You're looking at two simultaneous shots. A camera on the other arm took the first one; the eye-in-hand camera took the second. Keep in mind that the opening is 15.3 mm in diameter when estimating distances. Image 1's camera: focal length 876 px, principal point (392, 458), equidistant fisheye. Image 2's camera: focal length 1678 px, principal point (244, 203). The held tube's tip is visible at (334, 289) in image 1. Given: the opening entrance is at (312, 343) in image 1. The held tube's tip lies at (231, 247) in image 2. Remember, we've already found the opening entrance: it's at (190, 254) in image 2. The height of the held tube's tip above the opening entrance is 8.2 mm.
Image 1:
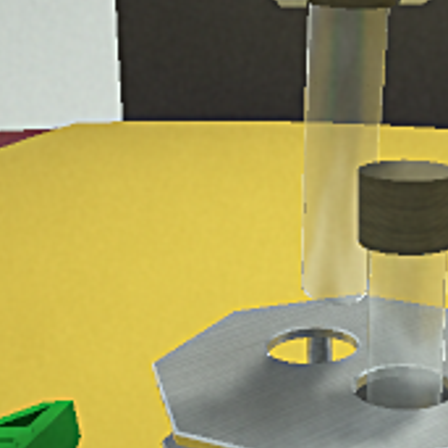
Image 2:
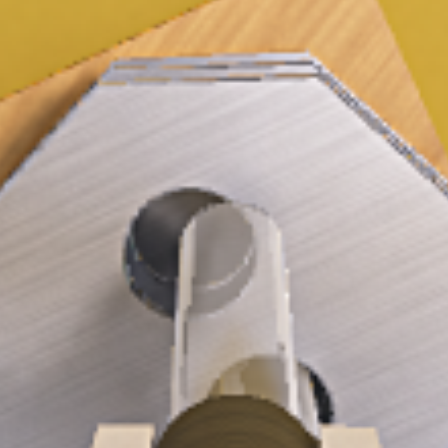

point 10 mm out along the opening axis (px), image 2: (188, 274)
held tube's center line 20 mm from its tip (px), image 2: (233, 323)
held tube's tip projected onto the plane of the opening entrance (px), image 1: (335, 334)
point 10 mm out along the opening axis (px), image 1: (310, 287)

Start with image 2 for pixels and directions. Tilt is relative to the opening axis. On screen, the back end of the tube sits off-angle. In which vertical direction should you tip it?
Up

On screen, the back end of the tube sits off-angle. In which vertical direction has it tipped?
Down
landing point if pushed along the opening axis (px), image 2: (231, 232)

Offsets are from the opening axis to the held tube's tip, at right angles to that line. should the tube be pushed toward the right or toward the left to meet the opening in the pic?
toward the left
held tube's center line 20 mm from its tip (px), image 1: (339, 179)

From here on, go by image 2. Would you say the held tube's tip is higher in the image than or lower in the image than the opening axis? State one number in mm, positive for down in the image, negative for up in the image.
-2.7

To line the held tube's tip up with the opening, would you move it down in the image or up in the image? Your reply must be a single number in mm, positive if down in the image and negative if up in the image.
2.7

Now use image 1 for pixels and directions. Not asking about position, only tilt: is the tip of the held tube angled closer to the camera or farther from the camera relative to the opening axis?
farther

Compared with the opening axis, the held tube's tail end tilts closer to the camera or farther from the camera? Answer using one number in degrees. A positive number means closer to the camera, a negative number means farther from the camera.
10
